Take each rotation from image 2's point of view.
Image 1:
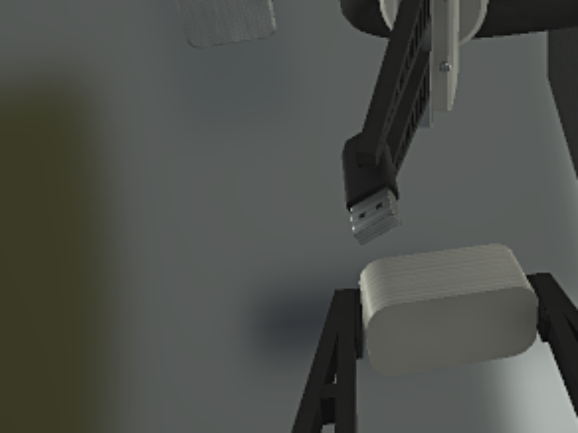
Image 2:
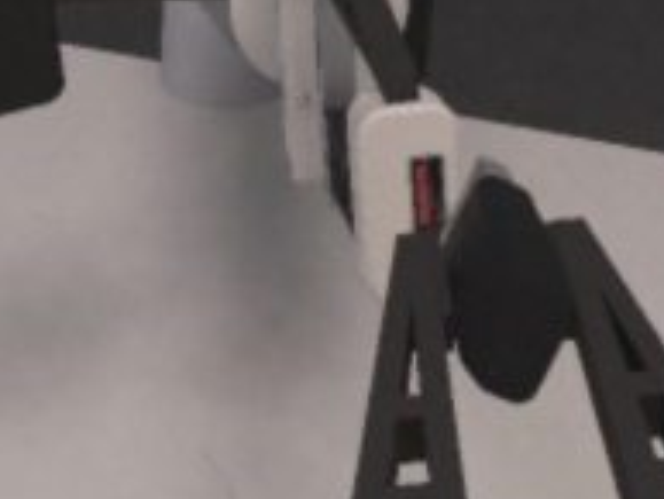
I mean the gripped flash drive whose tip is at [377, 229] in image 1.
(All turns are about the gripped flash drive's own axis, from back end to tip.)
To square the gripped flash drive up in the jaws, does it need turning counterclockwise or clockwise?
counterclockwise
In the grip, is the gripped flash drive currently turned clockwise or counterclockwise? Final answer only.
clockwise
